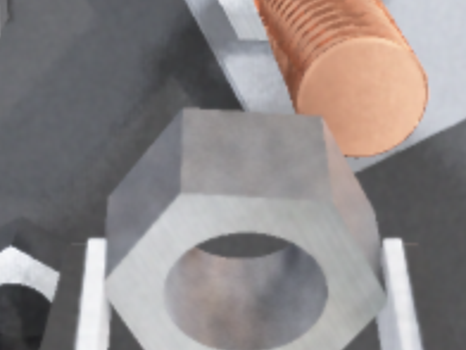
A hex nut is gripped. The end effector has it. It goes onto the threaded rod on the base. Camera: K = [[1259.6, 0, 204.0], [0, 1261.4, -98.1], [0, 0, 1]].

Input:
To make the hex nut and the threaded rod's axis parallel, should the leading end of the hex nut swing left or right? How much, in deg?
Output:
9° left

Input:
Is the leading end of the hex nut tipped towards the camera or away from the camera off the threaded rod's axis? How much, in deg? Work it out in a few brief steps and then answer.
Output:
Leading end at x=241, y=202
10 mm back along its center line: x=244, y=268
If it were straight, that would be at x=254, y=252
The difference has a component of 12.7 px away from the camera
At about 8.35 px/mm, that's 12.7 / 8.35 = 1.5 mm
Its back end leans asin(1.5 / 10) = 9° that way, so its leading end points towards the camera
So: 9° towards

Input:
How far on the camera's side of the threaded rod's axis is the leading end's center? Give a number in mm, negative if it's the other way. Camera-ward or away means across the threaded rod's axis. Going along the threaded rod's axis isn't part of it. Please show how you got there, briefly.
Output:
Leading end at x=241, y=202, threaded rod at x=363, y=99
Gap along the axis ≈ 6.7 mm
Pushed straight on, it lands at x=234, y=172
Its miss has a component of 23.8 px away from the camera
Scale that way ≈ 7.7 px/mm
Offset = 23.8 / 7.7 = 3.1 mm
So: -3.1
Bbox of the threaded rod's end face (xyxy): [301, 42, 425, 155]
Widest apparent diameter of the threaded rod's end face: 126 px
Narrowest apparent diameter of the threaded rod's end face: 111 px
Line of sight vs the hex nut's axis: 42°
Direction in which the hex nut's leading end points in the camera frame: [0.00, -0.48, 0.88]
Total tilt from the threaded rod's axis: 13°
